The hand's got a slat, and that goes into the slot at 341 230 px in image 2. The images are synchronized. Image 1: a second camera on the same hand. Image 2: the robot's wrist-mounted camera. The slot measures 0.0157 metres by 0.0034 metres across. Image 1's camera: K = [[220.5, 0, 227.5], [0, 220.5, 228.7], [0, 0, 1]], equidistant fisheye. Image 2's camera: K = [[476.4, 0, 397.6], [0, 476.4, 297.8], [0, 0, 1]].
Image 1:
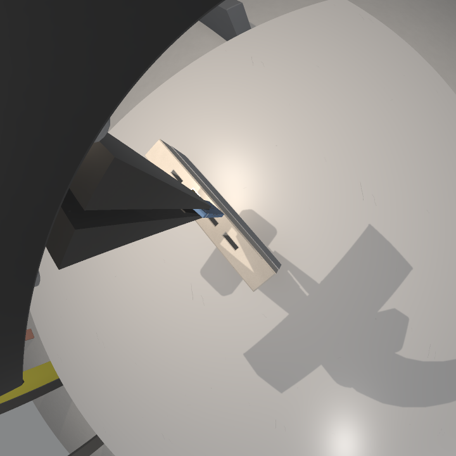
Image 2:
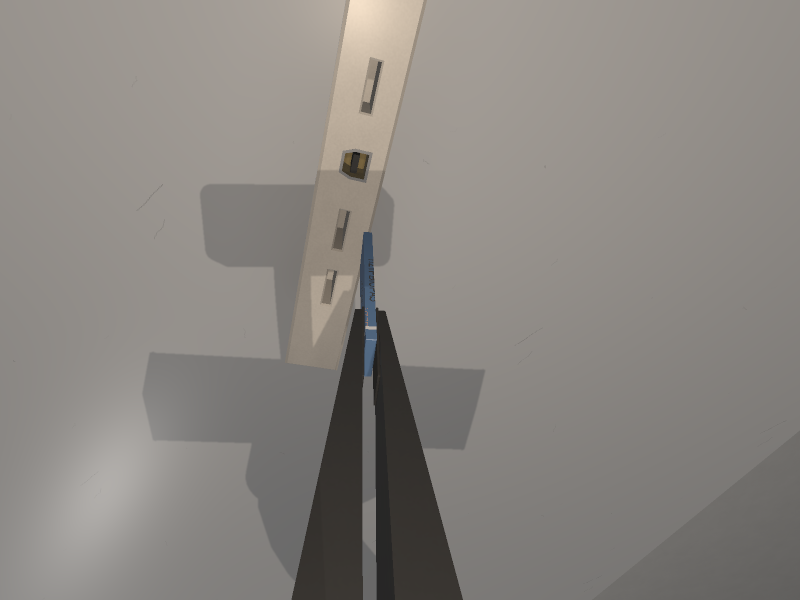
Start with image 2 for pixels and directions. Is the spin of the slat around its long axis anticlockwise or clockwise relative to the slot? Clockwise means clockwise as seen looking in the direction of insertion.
anticlockwise
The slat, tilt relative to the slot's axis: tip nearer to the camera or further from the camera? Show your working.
Tip at [365, 249]
50 mm back along its center line: [368, 354]
If it were straight, that would be at [368, 332]
The difference has a component of 23.6 px further from the camera
At about 2.93 px/mm, that's 23.6 / 2.93 = 8.1 mm
Its rear end leans asin(8.1 / 50) = 9° that way, so its tip points nearer to the camera
Final answer: nearer
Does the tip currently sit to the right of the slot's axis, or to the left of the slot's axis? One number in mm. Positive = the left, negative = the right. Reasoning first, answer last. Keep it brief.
Tip at [365, 249], slot at [341, 230]
Gap along the axis ≈ 9.6 mm
Pushed straight in, it lands at [365, 238]
Its miss has a component of 24.2 px to the right
Scale that way ≈ 2.71 px/mm
Offset = 24.2 / 2.71 = 8.9 mm
Final answer: -8.9
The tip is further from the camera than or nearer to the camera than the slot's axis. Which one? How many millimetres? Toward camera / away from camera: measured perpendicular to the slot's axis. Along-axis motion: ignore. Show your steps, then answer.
Image 2: tip at [365, 249], slot at [341, 230]
Image 1: tip at [215, 209], slot at [210, 217]
Let g be the gap along the axis, d the offset away from image 2's camera, and s the offset to the right in image 2
s ≈ 9.0 mm
In image 2 it looks 5.9 mm out along the axis: 0.41 g + 0.91 d - 0.06 s = 5.9
In image 1 it looks -2.1 mm out along the axis: 0.38 g - 0.84 d - 0.38 s = -2.1
Solving: g = 9.6 mm, d = 2.8 mm
Final answer: further, 2.8 mm
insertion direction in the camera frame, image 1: [0.29, 0.04, 0.96]
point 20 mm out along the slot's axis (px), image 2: [339, 255]
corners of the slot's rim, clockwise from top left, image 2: [340, 210], [349, 212], [341, 250], [332, 248]
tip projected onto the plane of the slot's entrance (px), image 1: [219, 210]
